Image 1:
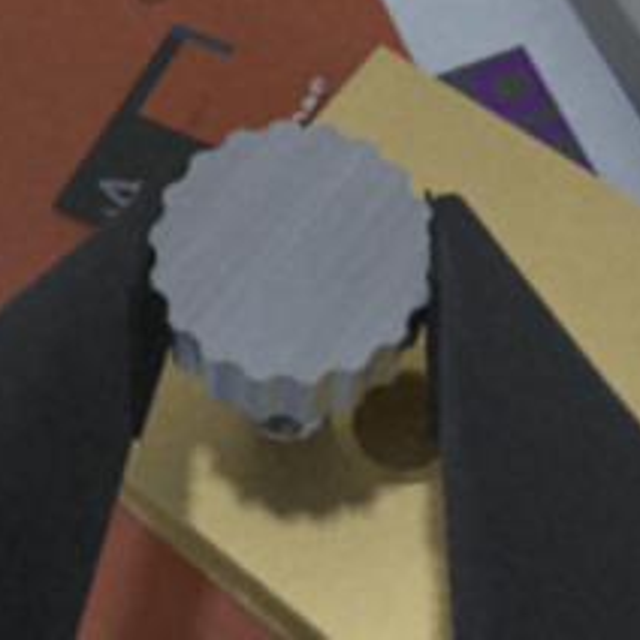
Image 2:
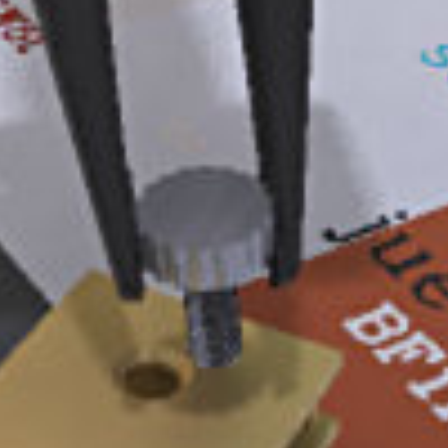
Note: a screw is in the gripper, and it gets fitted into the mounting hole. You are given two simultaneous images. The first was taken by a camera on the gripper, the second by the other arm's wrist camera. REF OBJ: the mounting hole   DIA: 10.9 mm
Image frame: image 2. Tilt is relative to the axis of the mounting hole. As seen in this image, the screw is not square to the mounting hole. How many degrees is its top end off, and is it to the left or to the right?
4 degrees, to the left
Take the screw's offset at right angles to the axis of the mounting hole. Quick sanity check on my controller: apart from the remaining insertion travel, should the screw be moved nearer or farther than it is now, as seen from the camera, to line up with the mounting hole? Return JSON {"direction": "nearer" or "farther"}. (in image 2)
{"direction": "nearer"}
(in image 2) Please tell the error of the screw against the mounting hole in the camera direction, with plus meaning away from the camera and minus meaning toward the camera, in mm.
+1.0 mm
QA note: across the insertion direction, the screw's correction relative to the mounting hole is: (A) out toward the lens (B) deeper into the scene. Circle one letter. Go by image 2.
A
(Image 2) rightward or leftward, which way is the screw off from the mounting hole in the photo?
rightward
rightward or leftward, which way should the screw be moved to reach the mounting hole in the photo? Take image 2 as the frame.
leftward
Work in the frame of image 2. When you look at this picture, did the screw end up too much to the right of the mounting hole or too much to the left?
right
